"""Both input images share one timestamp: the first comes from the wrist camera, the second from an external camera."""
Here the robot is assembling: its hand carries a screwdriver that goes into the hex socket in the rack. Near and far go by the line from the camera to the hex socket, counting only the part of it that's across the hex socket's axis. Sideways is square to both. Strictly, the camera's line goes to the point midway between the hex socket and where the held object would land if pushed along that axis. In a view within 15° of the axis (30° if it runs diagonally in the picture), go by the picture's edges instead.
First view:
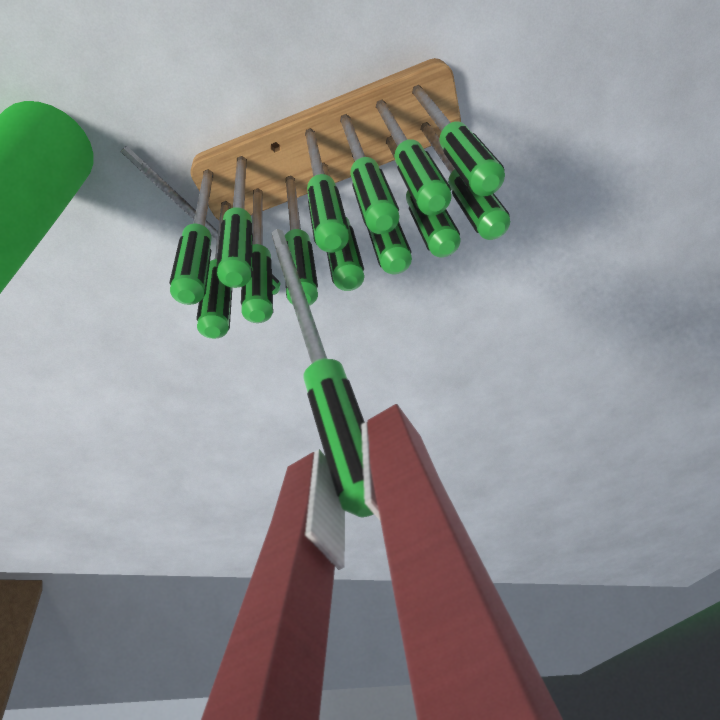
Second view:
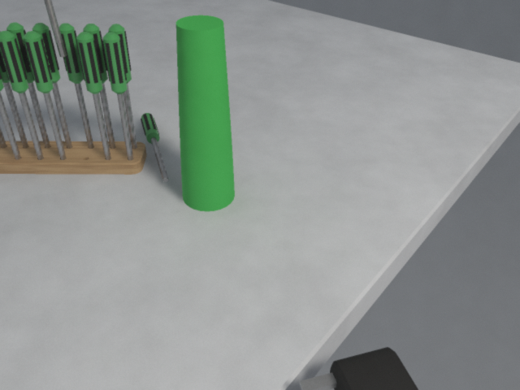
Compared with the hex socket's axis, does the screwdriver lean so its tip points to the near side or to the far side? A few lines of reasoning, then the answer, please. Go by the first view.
Tip at (277, 233)
50 mm back along its center line: (308, 327)
If it were straight, that would be at (281, 317)
The difference has a component of 13.0 px to the far side
At about 2.6 px/mm, that's 13.0 / 2.6 = 5.0 mm
Its back end leans asin(5.0 / 50) = 6° that way, so its tip points to the near side
Answer: Near side
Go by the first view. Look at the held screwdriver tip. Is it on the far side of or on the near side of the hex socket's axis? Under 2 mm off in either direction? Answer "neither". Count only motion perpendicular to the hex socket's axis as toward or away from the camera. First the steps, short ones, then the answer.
The first view: tip at (277, 233), hex socket at (275, 147)
The second view: tip at (63, 56), hex socket at (85, 158)
Let g be the gap along the axis, d the offset away from the first view's camera, and s the offset to the right in the first view
s ≈ -1.4 mm
In the first view it looks 29.3 mm out along the axis: 0.34 g + 0.94 d + 0.01 s = 29.3
In the second view it looks 75.1 mm out along the axis: 0.86 g + 0.38 d + 0.35 s = 75.1
Solving: g = 88.2 mm, d = -0.7 mm
Answer: neither
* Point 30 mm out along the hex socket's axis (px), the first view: (277, 171)
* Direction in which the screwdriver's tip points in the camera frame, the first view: [-0.29, -0.73, 0.62]
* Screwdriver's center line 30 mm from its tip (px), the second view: (51, 13)
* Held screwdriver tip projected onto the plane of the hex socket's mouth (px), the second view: (86, 159)
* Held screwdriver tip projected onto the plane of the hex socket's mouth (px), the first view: (272, 145)
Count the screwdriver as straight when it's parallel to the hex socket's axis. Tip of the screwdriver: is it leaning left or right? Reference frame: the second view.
Right.
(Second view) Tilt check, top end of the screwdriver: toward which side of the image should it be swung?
Right
